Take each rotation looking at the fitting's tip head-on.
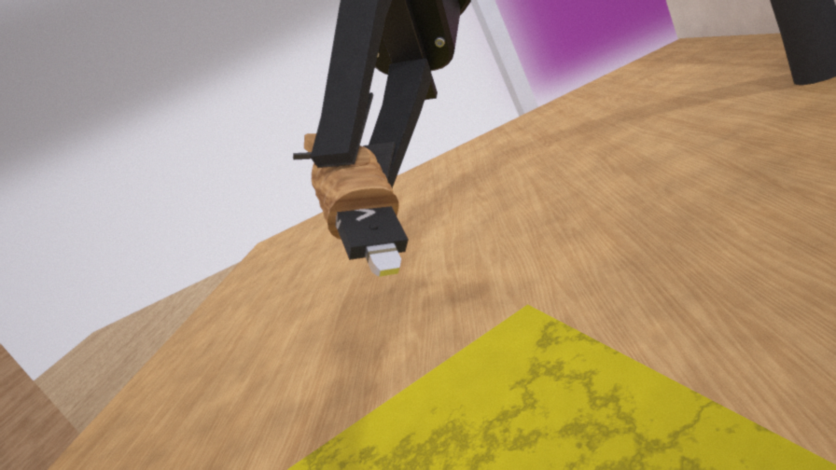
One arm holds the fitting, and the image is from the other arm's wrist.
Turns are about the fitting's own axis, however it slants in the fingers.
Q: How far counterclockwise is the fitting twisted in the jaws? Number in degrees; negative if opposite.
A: -29
